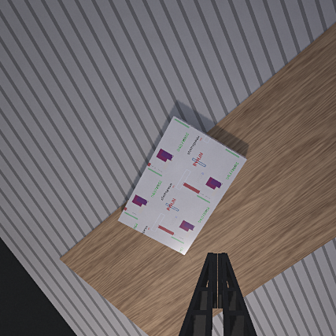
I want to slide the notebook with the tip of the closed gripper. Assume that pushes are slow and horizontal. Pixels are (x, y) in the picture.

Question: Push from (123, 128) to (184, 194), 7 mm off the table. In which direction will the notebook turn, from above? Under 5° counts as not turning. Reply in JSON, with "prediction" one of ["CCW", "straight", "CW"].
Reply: {"prediction": "straight"}
